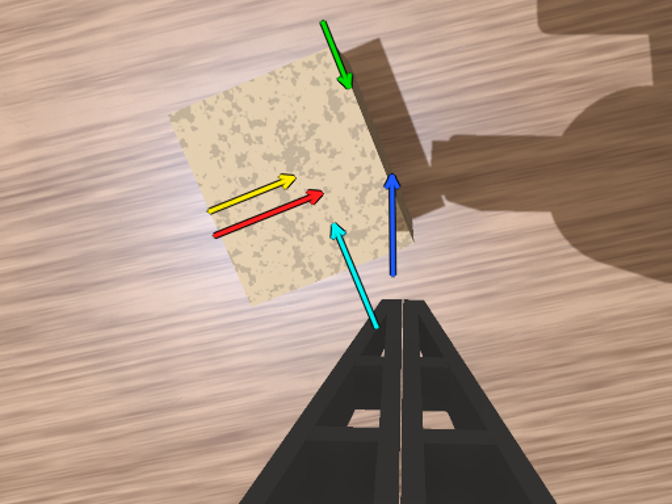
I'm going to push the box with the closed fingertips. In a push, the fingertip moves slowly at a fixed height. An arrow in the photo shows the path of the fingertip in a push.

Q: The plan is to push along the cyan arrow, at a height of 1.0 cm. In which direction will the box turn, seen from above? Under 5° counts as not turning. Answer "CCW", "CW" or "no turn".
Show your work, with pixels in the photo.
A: The push goes from [376, 326] to [334, 225].
In the photo, it goes mostly up.
The center of mass is at [304, 173]. Projected to the push's height, it's at [312, 170].
The push's line passes through the center of mass.
Pushing up, through the center of mass, slides it with almost no turn.
Answer: no turn
